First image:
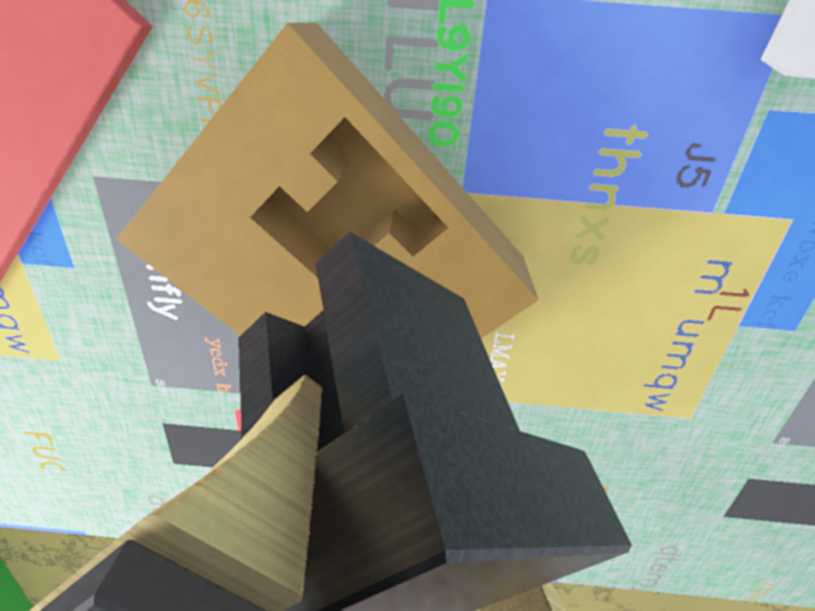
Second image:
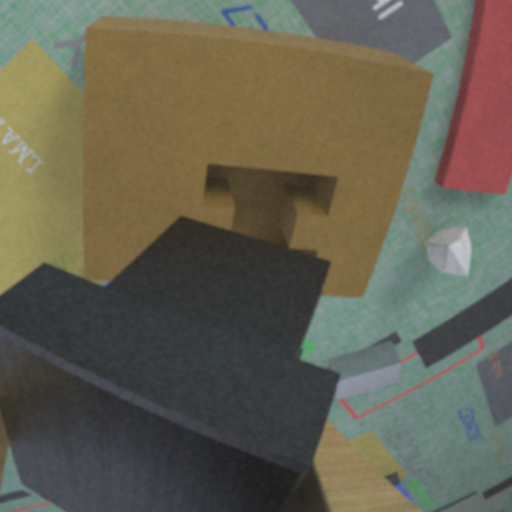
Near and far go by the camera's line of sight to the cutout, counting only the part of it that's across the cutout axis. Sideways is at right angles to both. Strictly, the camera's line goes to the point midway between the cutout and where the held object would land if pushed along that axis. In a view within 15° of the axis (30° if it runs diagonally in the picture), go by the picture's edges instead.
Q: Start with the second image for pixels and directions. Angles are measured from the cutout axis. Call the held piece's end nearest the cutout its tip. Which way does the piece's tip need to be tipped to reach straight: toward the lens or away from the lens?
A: Toward the lens, by 11°.

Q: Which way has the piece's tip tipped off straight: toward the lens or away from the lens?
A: Away from the lens, by 11°.

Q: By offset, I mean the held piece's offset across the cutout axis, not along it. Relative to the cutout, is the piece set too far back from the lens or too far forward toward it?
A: Too far forward toward the lens, 5 mm.

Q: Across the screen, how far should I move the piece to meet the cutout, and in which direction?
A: 11 mm to the right

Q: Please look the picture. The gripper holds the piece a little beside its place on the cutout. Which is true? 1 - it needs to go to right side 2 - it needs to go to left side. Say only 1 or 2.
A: 1

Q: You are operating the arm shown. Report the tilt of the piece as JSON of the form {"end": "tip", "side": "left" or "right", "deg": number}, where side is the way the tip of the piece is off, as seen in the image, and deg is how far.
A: {"end": "tip", "side": "right", "deg": 24}

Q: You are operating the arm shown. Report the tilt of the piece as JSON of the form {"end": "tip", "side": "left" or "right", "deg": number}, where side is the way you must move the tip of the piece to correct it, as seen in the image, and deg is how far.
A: {"end": "tip", "side": "left", "deg": 24}

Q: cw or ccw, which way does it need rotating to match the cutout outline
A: cw

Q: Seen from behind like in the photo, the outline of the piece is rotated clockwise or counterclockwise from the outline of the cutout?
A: counterclockwise
